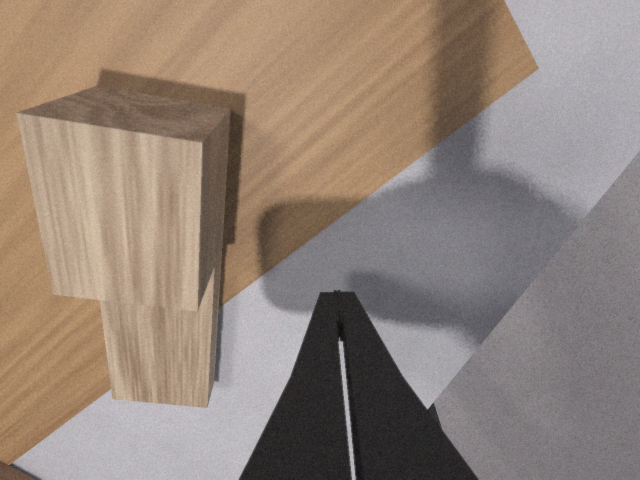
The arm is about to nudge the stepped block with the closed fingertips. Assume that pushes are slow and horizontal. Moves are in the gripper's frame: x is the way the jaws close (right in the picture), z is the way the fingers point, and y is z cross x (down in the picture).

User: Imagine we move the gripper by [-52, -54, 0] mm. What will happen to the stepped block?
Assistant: It slides, and turns counterclockwise by about 15° (seen from above).

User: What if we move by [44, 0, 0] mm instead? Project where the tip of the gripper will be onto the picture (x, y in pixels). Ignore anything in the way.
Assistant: [448, 298]

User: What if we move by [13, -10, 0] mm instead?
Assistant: [370, 279]

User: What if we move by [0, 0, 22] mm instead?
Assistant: [333, 267]

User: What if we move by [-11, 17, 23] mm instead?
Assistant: [308, 296]

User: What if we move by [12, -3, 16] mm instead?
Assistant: [362, 270]

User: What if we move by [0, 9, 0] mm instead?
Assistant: [336, 317]
